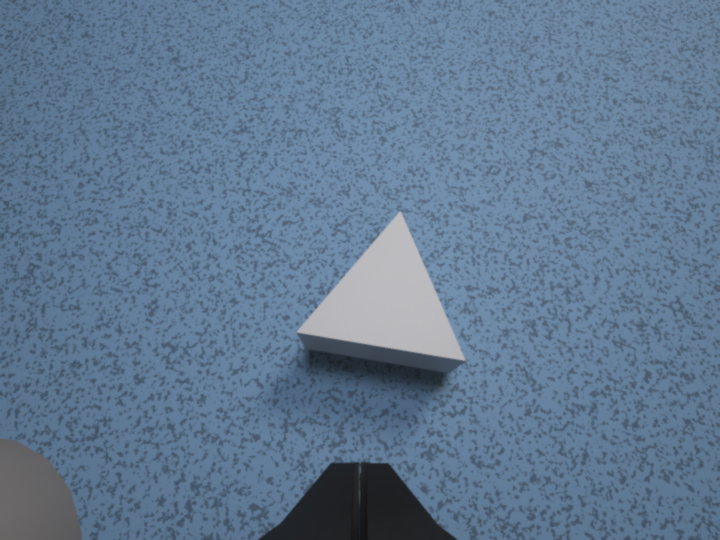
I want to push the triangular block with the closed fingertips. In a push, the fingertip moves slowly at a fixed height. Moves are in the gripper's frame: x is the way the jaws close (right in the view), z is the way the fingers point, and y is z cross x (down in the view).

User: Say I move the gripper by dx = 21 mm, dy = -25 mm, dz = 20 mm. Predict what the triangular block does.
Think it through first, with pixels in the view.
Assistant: The push goes from [359, 474] to [439, 342].
In the view, it goes mostly up.
The center of mass is at [385, 308].
The push's line passes right of the center of mass.
Pushing up, right of the center of mass, turns it counterclockwise.
Answer: It slides, and turns counterclockwise by about 25° (seen from above).
